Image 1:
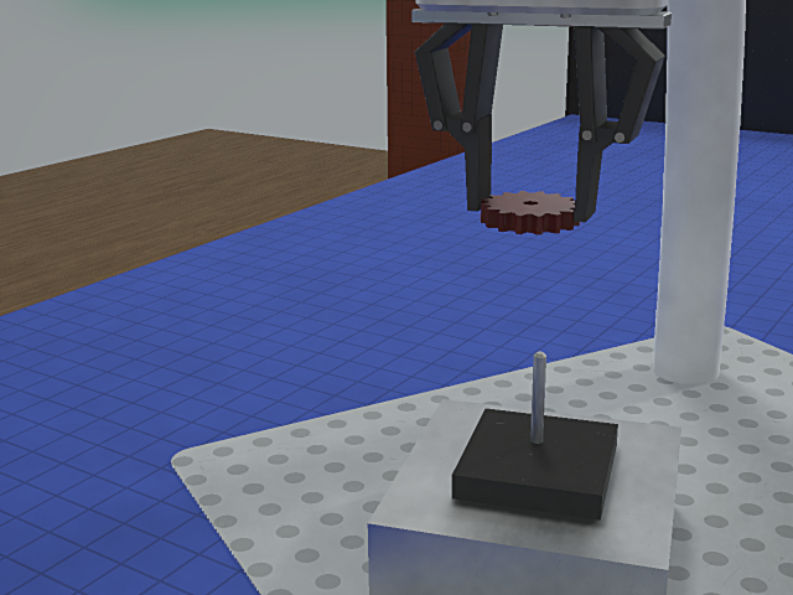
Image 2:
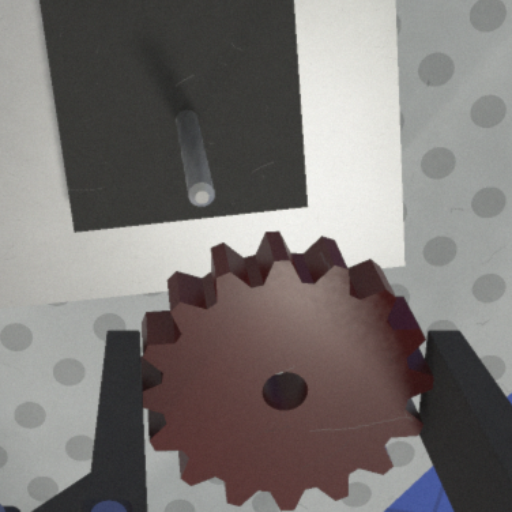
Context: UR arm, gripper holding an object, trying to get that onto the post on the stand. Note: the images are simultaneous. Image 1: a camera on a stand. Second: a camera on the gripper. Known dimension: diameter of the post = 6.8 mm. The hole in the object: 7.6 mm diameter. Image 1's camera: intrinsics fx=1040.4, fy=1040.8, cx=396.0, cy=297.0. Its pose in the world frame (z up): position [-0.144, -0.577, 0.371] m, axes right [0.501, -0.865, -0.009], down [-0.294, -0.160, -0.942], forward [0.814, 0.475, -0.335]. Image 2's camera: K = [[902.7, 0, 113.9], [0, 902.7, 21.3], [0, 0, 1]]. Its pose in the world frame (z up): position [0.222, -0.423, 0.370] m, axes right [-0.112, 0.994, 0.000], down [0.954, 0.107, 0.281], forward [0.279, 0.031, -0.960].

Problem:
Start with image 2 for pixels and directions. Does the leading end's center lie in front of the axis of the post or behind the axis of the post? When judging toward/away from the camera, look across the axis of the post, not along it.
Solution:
in front
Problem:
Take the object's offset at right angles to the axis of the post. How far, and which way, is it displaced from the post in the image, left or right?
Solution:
7.4 mm right
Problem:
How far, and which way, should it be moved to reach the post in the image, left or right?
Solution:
7.4 mm left
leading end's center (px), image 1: [530, 221]
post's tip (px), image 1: [540, 352]
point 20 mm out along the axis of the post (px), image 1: [541, 316]
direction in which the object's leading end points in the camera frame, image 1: [0.01, 0.94, 0.33]
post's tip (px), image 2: [202, 197]
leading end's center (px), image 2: [275, 355]
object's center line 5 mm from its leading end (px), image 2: [280, 374]
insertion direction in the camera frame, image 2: [0.00, -0.28, 0.96]
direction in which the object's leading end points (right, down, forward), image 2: [0.00, -0.28, 0.96]
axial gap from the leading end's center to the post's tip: 72.0 mm
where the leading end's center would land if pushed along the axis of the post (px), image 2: [226, 174]
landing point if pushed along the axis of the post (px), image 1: [525, 355]
